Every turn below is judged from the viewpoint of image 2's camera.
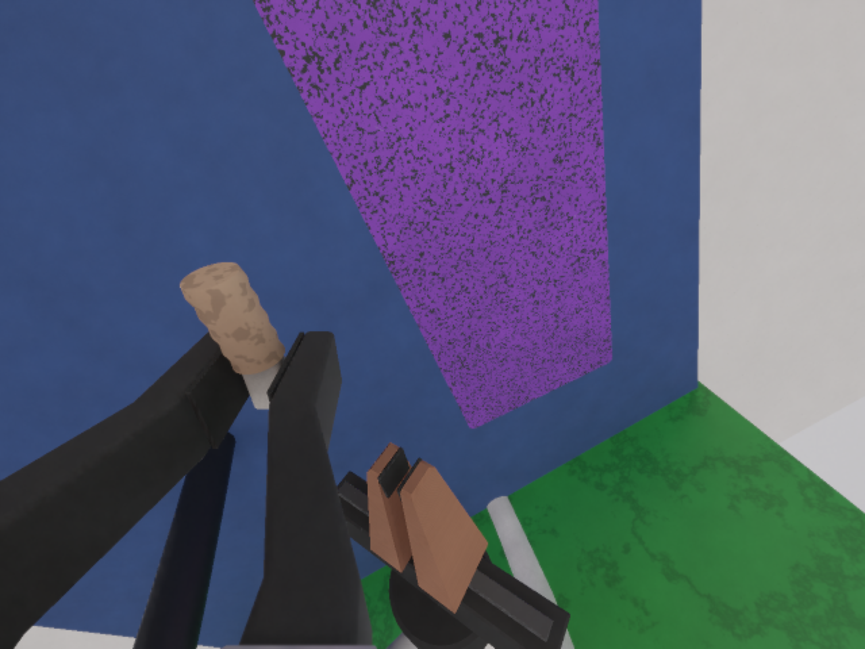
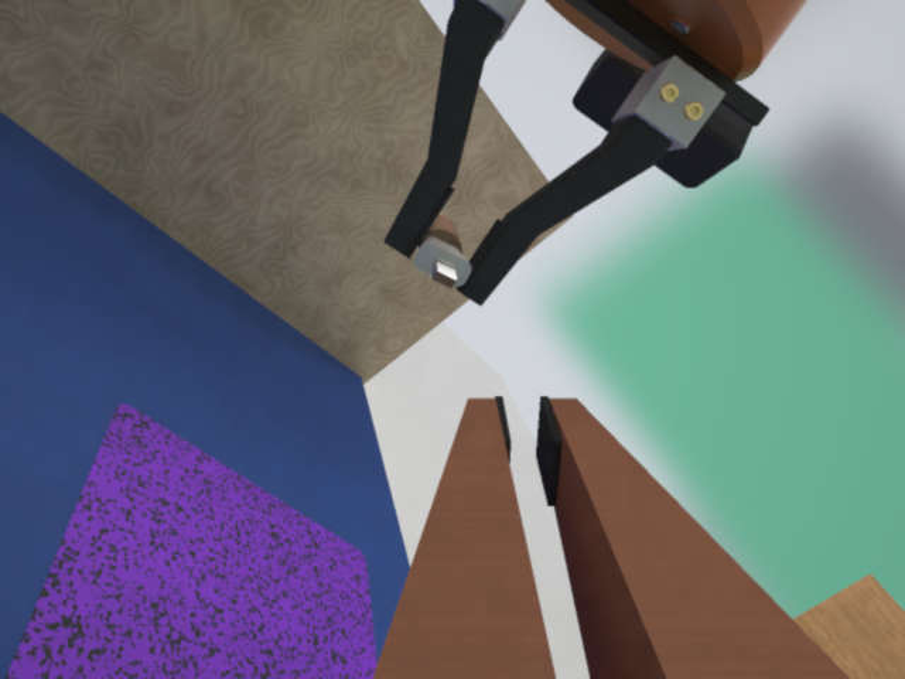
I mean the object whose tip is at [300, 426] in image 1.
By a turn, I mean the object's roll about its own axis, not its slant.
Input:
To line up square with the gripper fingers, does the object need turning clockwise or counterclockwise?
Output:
Clockwise
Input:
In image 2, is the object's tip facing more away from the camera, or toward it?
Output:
Toward
